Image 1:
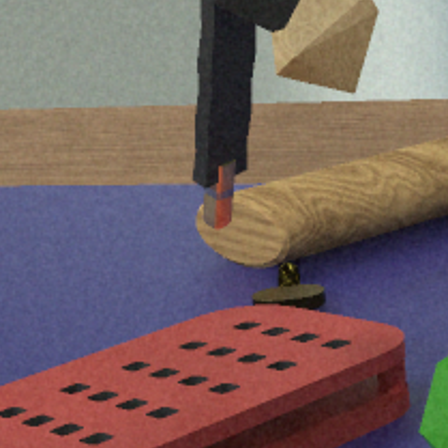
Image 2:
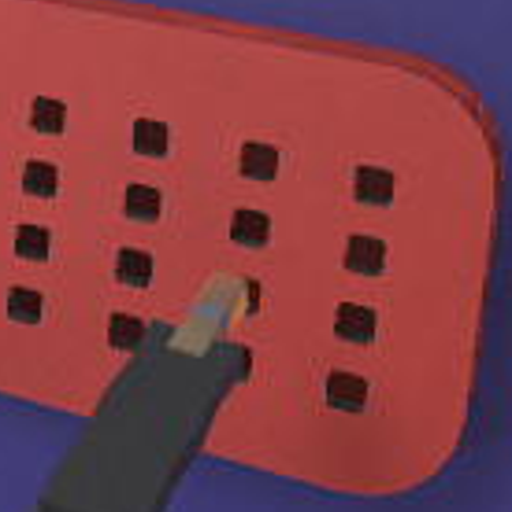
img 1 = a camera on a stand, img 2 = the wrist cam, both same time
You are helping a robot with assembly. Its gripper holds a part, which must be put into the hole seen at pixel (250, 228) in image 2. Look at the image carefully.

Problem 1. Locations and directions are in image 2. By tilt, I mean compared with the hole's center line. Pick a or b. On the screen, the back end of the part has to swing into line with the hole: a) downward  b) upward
b
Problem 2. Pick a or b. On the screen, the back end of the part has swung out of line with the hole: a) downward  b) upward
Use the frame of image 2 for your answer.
a
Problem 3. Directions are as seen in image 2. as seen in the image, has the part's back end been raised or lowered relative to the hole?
it's been lowered.
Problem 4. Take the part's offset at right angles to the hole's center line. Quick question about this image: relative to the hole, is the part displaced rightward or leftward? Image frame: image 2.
It's displaced rightward.
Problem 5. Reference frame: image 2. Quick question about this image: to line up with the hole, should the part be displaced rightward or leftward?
It should be displaced leftward.
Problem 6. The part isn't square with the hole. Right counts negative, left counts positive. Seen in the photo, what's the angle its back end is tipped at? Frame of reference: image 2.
9°
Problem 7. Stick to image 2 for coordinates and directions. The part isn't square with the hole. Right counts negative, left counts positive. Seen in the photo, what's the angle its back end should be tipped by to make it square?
-9°
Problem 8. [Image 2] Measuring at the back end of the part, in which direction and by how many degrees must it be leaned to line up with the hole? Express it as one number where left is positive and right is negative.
-9°
